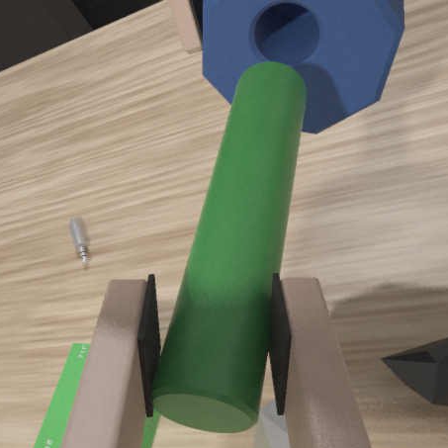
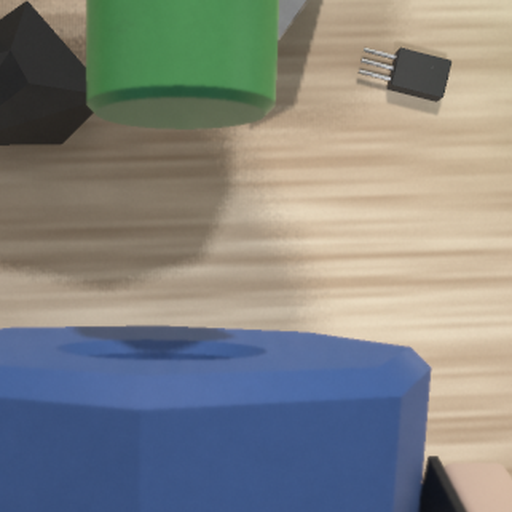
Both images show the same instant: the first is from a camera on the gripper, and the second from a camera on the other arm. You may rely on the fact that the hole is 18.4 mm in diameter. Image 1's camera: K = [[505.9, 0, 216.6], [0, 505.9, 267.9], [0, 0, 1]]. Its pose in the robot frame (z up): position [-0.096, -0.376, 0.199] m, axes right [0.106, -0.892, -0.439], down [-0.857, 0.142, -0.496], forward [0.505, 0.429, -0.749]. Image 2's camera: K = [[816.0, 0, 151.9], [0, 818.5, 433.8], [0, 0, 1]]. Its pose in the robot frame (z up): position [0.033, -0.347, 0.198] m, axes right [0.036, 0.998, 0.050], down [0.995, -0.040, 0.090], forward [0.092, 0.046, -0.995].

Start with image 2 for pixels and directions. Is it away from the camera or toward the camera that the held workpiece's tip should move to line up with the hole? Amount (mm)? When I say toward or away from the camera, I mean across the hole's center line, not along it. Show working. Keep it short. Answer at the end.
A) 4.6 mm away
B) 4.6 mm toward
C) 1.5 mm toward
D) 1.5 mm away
Image 2: tip at (180, 115), hole at (161, 348)
Image 1: tip at (271, 91), hole at (285, 38)
Let g be the gap along the axis, d the offset away from image 2's camera, and s the offset to the right in image 2
s ≈ 1.5 mm
In image 2 it looks 22.3 mm out along the axis: 1.0 g + 0.1 d = 22.3
In image 1 it looks 12.8 mm out along the axis: 0.5 g + 0.77 d + 0.38 s = 12.8
Solving: g = 22.2 mm, d = 1.5 mm
=> C
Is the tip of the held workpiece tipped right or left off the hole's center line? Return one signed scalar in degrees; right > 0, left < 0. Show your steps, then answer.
Tip at (180, 115)
10 mm back along its center line: (182, 1)
If it were straight, that would be at (182, 1)
The difference has a component of 0.0 px right
At about 10.68 px/mm, that's 0.0 / 10.68 = 0.0 mm
Its back end leans asin(0.0 / 10) = 0° that way
=> 0
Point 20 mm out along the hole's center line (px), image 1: (277, 80)
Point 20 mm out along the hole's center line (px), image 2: (164, 137)
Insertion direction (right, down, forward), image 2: [-0.01, 0.98, 0.20]
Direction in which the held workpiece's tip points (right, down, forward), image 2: [-0.01, 0.98, 0.20]
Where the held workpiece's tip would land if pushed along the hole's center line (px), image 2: (176, 347)
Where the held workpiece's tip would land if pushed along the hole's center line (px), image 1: (282, 44)
